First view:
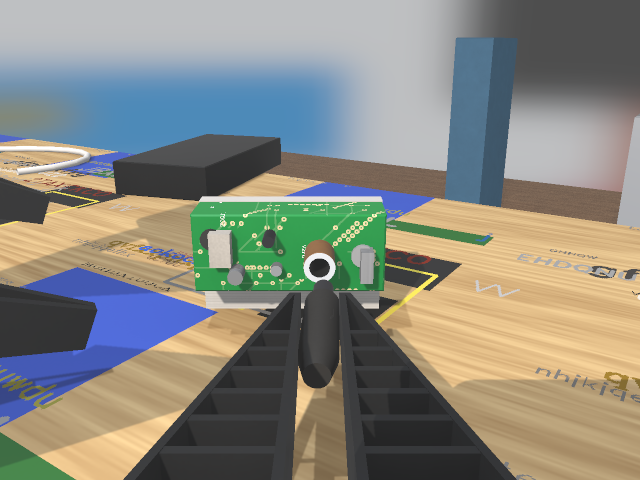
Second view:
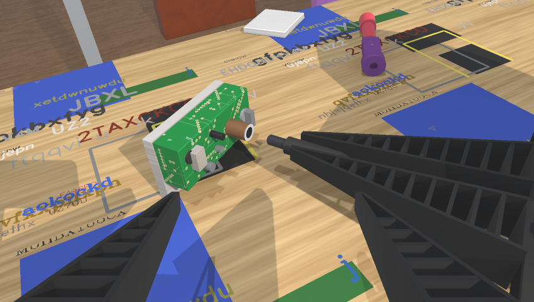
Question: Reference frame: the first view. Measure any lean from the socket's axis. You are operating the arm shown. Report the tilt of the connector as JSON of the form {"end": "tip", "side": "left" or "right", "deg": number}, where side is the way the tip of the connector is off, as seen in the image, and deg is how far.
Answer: {"end": "tip", "side": "right", "deg": 2}

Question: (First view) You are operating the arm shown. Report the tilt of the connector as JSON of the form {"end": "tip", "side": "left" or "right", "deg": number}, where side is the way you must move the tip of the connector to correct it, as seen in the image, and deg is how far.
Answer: {"end": "tip", "side": "left", "deg": 2}

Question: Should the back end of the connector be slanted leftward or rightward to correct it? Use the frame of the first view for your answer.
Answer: It should be slanted rightward.

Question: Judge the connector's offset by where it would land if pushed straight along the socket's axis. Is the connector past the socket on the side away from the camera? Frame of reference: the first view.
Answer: Yes

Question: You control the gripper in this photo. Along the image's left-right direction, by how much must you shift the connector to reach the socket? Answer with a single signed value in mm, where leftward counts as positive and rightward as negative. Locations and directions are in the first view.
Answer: +1 mm

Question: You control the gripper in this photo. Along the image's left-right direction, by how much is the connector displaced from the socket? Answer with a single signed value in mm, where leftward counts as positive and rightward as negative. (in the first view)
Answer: -1 mm

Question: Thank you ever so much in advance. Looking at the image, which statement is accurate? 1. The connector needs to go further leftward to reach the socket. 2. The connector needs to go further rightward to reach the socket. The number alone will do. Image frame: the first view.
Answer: 1
